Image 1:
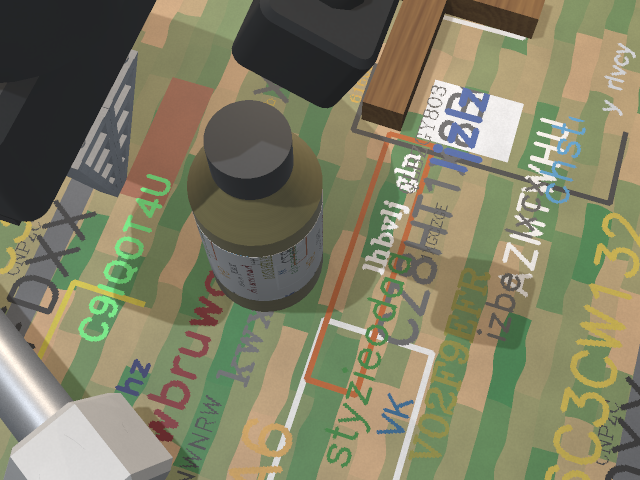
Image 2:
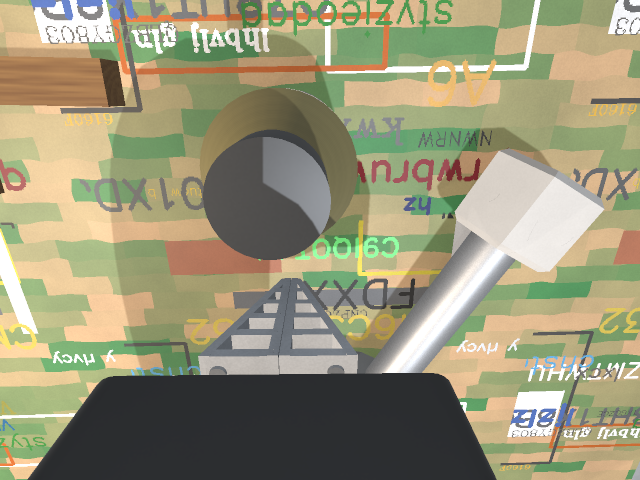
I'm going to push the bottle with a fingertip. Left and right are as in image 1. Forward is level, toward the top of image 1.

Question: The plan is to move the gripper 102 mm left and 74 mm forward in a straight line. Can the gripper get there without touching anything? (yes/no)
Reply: yes
